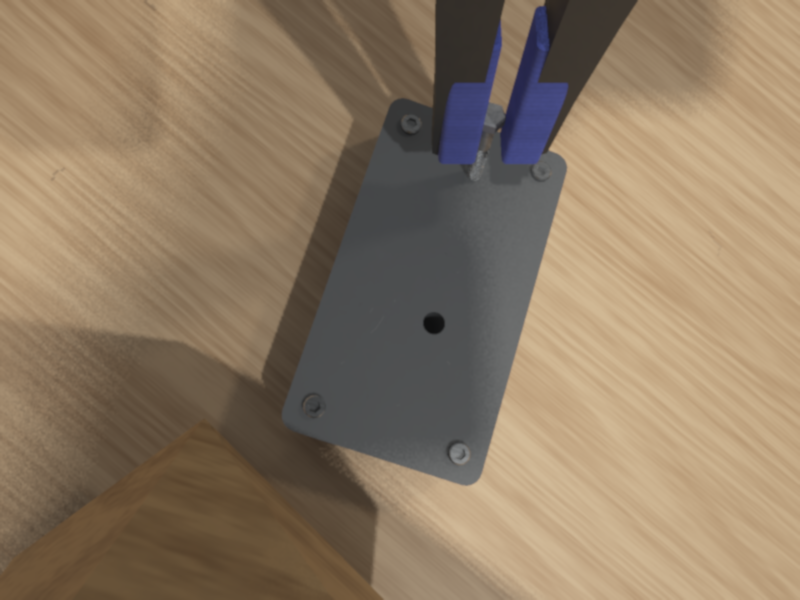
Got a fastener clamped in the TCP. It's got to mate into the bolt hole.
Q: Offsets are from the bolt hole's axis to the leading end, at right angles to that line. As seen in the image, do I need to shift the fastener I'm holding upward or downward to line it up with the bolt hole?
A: downward

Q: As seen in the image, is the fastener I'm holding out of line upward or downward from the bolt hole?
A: upward
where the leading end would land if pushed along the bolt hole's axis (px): (473, 175)

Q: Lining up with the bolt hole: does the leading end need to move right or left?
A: left

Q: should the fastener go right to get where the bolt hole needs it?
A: no
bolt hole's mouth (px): (434, 323)
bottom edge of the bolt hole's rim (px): (434, 334)
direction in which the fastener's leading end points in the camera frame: [-0.03, 0.29, 0.96]
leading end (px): (474, 174)

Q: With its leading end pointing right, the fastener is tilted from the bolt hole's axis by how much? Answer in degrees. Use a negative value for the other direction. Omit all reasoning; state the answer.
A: 6

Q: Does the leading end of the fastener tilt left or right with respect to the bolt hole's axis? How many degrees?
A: right, 6 degrees

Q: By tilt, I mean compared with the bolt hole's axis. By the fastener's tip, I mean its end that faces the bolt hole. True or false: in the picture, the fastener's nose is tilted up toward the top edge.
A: False

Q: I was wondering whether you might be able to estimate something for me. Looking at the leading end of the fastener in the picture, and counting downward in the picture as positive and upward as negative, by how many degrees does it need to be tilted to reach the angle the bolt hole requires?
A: -8°
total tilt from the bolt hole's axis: 10 degrees
